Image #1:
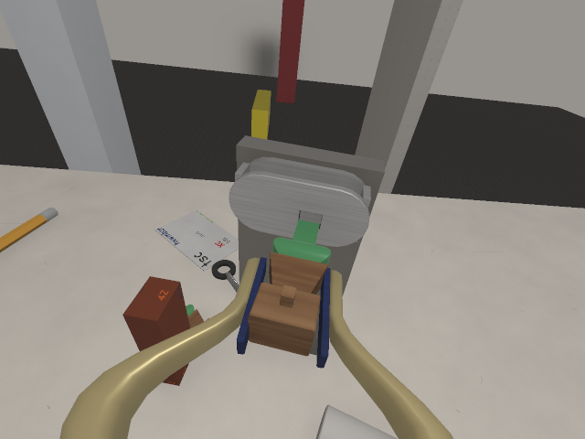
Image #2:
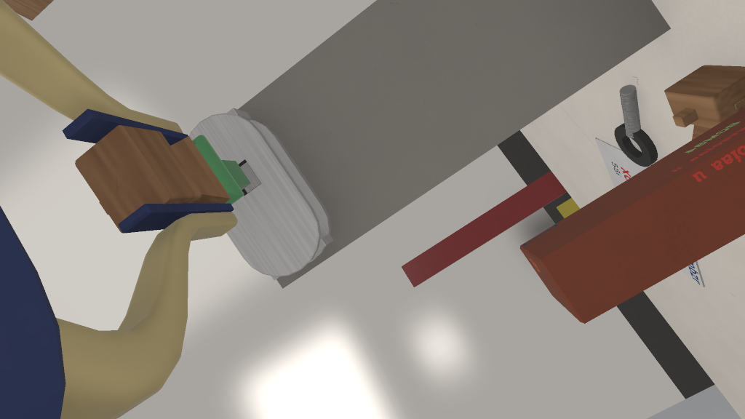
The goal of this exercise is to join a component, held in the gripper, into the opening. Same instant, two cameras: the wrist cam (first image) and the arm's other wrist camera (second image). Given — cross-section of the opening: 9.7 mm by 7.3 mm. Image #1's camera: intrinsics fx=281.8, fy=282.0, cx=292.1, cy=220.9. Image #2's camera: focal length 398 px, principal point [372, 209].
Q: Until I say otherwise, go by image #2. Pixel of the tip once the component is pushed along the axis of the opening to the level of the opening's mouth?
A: [244, 177]
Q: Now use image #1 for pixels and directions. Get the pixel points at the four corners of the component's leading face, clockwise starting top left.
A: [299, 219], [319, 223], [316, 235], [297, 230]
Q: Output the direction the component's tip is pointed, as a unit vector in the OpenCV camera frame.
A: [0.20, -0.60, 0.78]
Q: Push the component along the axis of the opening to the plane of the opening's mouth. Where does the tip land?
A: [310, 219]
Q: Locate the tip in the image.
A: [308, 227]
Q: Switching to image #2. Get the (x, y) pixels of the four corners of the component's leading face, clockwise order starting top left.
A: [222, 172], [236, 161], [250, 183], [236, 193]
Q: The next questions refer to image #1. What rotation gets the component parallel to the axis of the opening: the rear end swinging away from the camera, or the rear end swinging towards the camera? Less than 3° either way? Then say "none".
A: none
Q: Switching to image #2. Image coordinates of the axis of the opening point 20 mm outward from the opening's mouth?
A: [213, 178]
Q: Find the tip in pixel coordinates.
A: [236, 177]
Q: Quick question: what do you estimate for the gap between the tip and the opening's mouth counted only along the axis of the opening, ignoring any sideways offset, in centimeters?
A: 0.55 cm
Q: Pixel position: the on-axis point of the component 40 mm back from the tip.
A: [153, 179]
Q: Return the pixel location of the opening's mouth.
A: [244, 177]
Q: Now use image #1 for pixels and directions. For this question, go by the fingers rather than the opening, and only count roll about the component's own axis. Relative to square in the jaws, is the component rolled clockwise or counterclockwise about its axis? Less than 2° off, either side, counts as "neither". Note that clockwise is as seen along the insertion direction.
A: neither
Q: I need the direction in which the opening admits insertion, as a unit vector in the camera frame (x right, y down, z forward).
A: [0.20, -0.59, 0.78]
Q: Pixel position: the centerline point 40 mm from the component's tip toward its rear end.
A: [287, 307]
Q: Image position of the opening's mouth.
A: [309, 219]
